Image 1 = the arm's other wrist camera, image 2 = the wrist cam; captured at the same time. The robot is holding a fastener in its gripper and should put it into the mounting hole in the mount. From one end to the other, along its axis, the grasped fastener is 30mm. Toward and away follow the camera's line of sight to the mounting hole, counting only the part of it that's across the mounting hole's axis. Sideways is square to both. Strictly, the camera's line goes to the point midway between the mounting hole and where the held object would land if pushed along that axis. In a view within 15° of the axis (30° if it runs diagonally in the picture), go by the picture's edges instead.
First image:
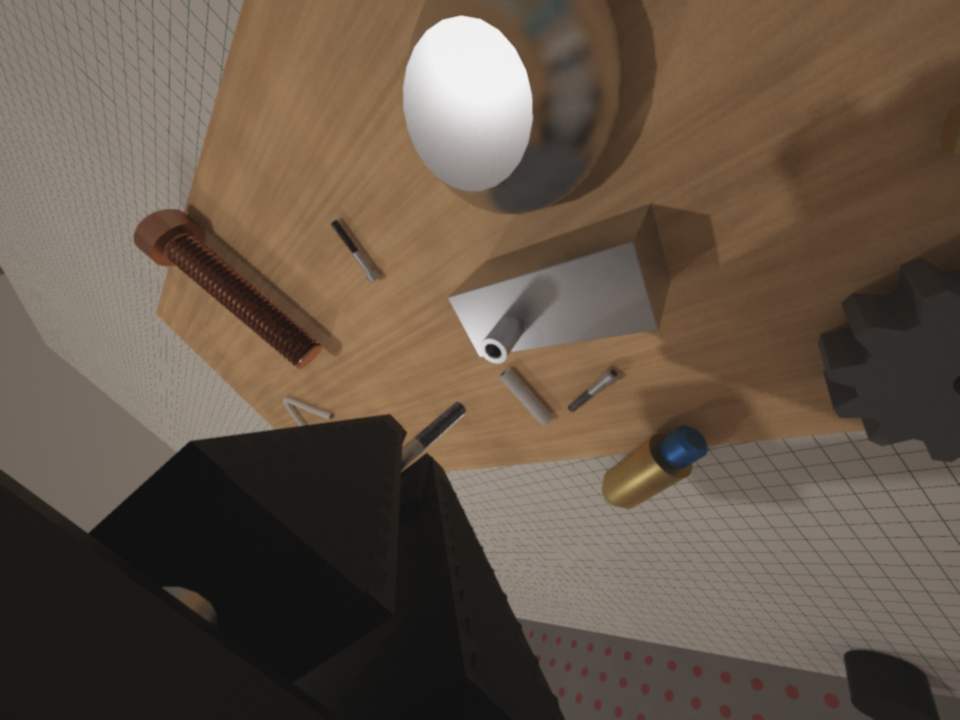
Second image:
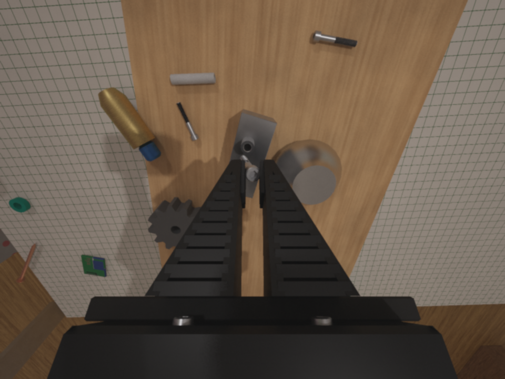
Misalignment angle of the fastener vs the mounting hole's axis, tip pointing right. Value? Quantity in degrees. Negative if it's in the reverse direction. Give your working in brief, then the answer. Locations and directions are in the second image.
Tip at [243, 159]
20 mm back along its center line: [249, 168]
If it were straight, that would be at [241, 172]
The difference has a component of 7.9 px right
At about 2.24 px/mm, that's 7.9 / 2.24 = 3.5 mm
Its tail end leans asin(3.5 / 20) = 10° that way, so its tip points left
So: -10

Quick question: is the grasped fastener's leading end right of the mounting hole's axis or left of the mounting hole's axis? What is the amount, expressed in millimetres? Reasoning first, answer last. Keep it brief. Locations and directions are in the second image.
Tip at [243, 159], mounting hole at [247, 147]
Gap along the axis ≈ 22.9 mm
Pushed straight in, it lands at [244, 148]
Its miss has a component of 2.8 px left
Scale that way ≈ 1.56 px/mm
Offset = 2.8 / 1.56 = 1.8 mm
So: left, 1.8 mm

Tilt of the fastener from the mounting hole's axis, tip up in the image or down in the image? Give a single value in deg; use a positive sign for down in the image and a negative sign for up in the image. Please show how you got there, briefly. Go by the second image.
Tip at [243, 159]
20 mm back along its center line: [249, 168]
If it were straight, that would be at [241, 172]
The difference has a component of 3.6 px up in the image
At about 2.11 px/mm, that's 3.6 / 2.11 = 1.7 mm
Its tail end leans asin(1.7 / 20) = 5° that way, so its tip points down in the image
So: 5
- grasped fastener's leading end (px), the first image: [460, 407]
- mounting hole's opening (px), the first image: [493, 351]
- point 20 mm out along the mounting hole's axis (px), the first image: [460, 395]
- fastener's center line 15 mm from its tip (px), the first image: [419, 443]
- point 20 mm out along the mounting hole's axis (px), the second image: [246, 156]
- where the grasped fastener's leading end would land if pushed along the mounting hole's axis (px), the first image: [497, 355]

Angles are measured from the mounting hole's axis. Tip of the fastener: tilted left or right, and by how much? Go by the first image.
Right by 11°

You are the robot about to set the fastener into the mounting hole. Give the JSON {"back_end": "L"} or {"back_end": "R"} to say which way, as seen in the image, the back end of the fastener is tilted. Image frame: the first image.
{"back_end": "L"}
